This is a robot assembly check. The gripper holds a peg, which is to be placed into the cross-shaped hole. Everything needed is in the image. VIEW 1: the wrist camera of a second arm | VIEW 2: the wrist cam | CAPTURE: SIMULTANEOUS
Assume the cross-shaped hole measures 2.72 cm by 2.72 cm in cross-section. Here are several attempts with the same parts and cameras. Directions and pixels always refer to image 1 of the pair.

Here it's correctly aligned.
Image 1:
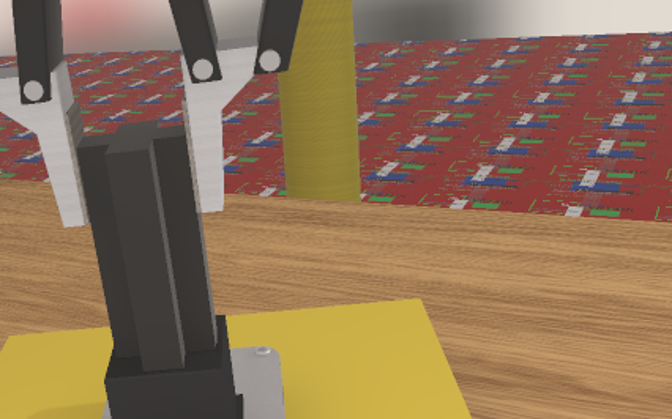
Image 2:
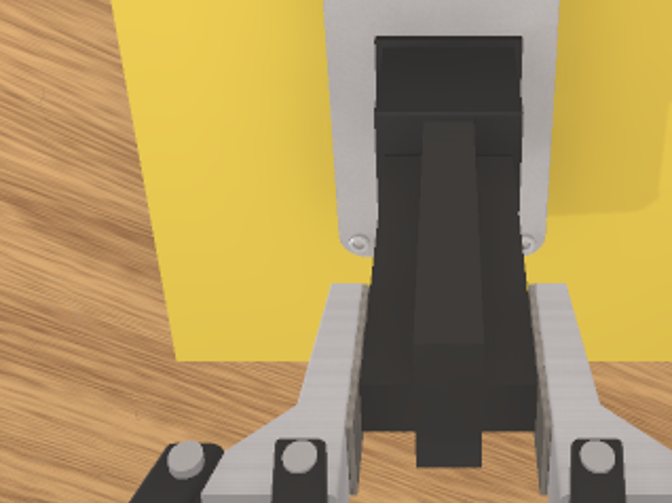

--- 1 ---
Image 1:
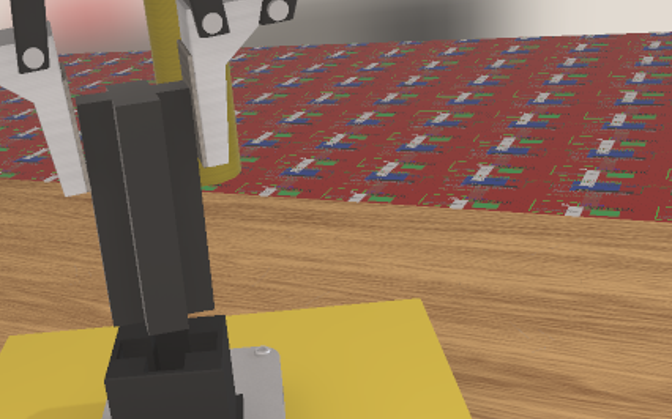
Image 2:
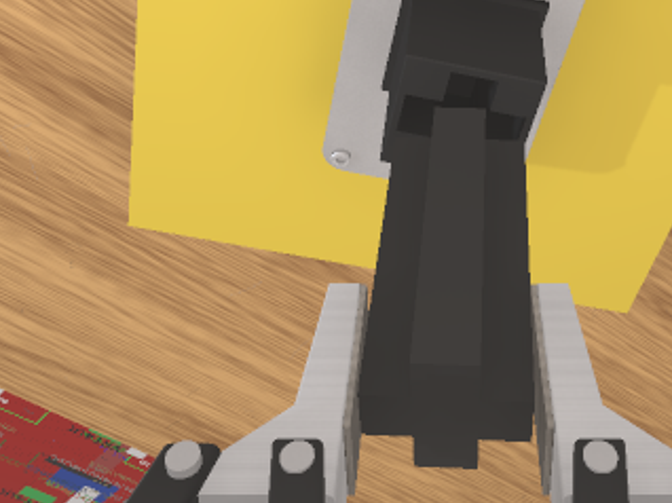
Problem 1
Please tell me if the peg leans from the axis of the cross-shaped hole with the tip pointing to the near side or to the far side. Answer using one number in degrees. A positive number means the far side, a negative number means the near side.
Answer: -0.2
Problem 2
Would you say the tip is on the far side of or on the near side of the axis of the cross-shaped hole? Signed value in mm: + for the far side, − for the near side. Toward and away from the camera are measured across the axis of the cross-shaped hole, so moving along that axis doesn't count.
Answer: 0.0
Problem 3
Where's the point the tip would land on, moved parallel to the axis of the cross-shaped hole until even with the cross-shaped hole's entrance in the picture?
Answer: [167, 344]
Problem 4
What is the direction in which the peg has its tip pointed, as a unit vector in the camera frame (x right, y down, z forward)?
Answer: [0.12, 0.91, 0.40]

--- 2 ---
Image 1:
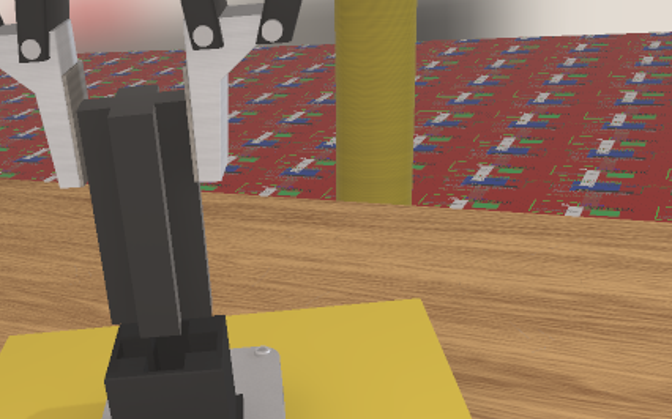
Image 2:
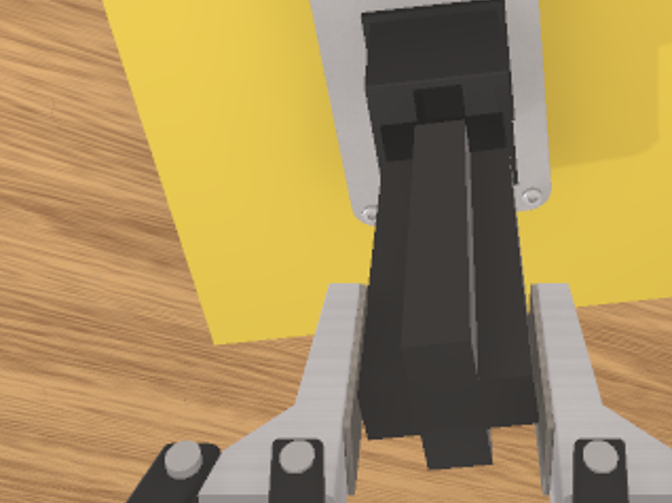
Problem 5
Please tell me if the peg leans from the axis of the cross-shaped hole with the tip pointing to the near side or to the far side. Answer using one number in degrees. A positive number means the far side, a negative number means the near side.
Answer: 2.4
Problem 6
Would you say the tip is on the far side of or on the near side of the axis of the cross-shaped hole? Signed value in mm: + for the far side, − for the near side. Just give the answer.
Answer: 3.4
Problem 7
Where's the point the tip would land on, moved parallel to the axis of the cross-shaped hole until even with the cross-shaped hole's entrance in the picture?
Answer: [167, 339]
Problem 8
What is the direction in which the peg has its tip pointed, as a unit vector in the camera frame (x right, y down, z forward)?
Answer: [0.11, 0.89, 0.44]

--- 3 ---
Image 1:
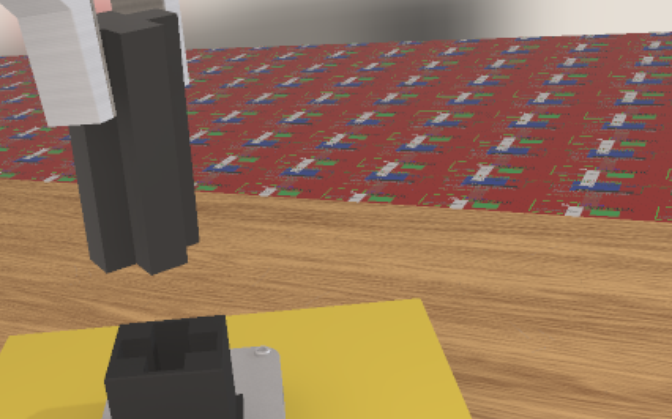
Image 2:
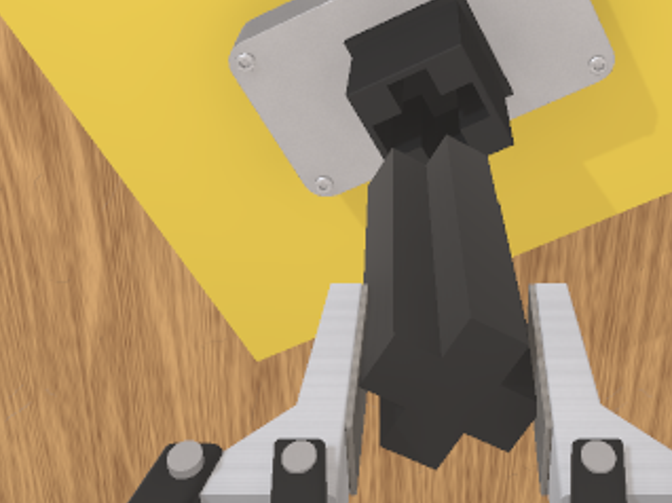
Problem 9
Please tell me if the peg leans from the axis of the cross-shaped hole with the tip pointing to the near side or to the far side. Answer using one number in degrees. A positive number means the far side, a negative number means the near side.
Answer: 3.6
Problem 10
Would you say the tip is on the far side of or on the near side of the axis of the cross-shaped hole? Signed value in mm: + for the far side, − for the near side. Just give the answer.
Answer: 0.8
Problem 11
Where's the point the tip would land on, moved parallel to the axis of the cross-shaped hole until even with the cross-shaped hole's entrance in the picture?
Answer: [160, 344]
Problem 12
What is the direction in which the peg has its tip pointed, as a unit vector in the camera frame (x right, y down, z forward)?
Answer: [0.10, 0.88, 0.46]
